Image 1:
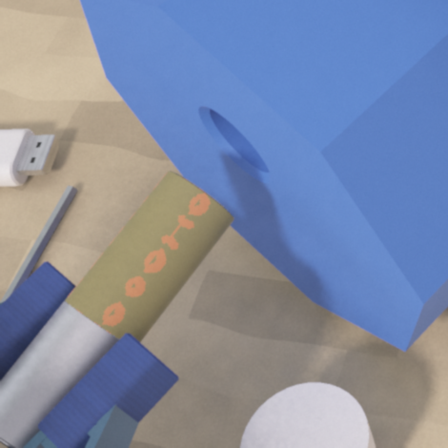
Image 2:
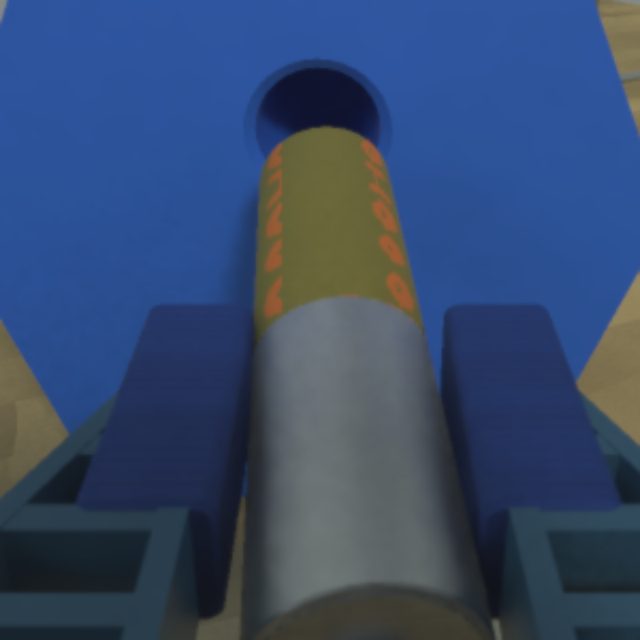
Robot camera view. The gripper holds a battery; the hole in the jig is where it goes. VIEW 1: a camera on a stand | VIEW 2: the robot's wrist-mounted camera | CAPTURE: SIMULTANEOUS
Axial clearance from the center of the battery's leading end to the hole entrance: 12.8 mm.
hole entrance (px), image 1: x=234, y=145
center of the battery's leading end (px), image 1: x=202, y=194
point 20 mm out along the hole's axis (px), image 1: x=168, y=203
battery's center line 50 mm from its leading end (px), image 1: x=57, y=379
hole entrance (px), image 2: x=317, y=132
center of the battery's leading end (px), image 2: x=324, y=183
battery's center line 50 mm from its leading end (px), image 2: x=352, y=486
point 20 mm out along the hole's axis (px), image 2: x=312, y=177
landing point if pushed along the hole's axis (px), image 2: x=326, y=153
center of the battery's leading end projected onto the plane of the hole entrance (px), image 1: x=243, y=157

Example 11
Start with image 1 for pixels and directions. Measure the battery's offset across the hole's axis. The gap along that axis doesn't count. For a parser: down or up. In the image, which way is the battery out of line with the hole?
down

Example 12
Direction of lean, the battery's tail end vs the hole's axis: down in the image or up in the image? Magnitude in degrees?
down, 10°

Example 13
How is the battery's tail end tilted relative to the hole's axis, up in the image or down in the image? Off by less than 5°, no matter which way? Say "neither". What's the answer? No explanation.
down

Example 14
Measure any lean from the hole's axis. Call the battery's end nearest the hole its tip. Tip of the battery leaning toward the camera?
Yes

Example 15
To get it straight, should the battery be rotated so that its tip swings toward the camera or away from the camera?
Away from the camera

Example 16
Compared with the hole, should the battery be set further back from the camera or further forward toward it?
Further forward
